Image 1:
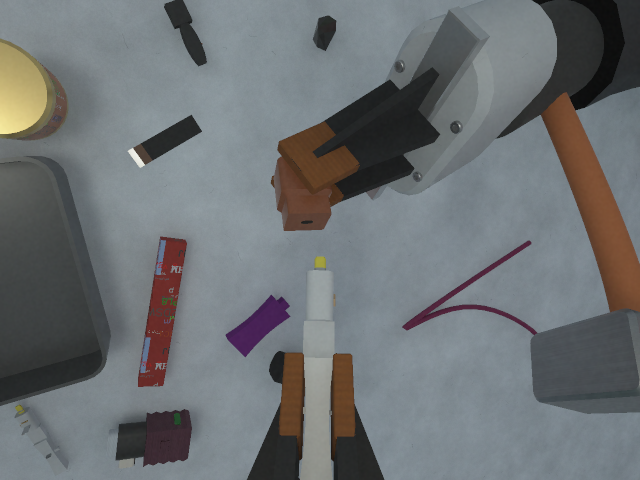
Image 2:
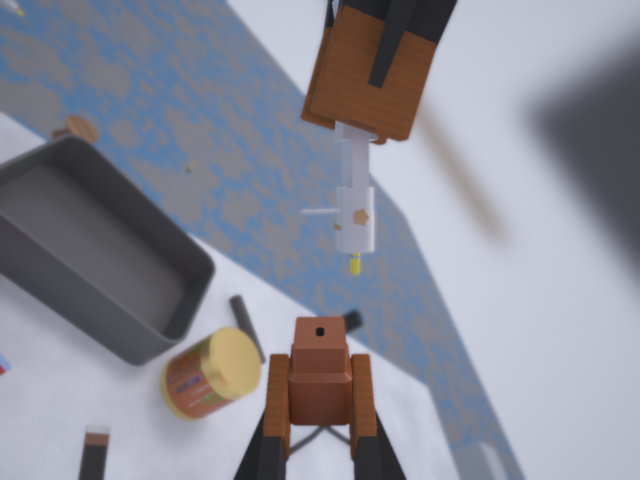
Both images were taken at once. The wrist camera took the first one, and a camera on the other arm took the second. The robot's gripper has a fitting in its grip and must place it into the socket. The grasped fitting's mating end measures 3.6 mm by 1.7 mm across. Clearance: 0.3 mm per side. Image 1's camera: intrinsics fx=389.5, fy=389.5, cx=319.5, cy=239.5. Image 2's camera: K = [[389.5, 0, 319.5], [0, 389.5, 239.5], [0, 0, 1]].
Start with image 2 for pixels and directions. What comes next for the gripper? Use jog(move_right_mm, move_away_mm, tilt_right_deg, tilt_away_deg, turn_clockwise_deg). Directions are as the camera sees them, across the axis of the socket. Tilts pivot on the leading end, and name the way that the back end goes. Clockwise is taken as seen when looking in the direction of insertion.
jog(-8.6, 0.1, 1, -9, 12)
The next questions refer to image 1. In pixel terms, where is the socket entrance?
[307, 222]
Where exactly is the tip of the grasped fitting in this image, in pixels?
[320, 257]
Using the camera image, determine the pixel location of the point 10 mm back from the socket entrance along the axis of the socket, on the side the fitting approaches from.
[310, 248]
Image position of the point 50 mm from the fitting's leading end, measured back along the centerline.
[317, 433]
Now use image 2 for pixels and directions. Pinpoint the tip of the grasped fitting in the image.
[354, 273]
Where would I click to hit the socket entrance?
[320, 331]
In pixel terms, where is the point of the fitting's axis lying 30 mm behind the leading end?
[355, 146]
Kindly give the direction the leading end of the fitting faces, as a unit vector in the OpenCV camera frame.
[0.01, 0.98, 0.18]
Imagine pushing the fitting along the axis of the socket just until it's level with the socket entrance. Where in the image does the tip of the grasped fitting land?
[353, 332]
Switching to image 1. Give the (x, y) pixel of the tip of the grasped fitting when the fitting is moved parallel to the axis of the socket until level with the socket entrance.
[313, 210]
